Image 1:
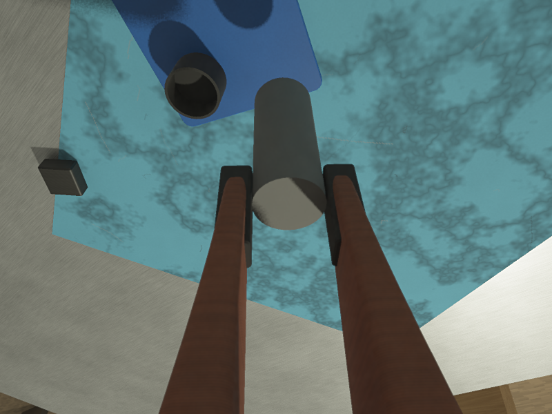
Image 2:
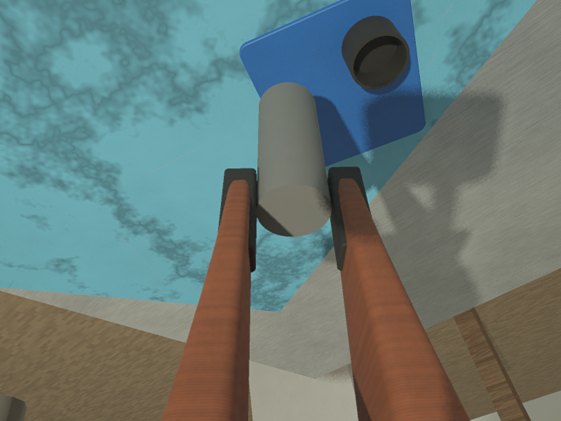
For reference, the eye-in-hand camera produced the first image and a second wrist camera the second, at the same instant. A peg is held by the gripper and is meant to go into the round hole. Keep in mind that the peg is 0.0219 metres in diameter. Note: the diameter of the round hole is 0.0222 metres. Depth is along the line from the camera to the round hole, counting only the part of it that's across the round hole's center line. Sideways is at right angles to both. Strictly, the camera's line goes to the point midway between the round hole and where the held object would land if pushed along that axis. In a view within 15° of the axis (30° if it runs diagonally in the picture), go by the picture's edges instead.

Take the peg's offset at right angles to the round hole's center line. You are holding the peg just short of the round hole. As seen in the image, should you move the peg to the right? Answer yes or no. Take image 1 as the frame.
No
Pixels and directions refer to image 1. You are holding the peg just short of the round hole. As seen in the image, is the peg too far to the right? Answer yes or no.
Yes
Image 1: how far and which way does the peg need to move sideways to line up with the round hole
35.7 mm left
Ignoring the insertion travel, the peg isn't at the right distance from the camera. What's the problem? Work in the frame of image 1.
It's too close to the camera.
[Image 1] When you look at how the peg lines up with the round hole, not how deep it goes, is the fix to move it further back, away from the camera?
Yes
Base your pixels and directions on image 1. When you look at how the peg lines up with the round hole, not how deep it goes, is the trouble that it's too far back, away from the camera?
No
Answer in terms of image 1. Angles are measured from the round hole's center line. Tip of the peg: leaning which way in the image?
Left
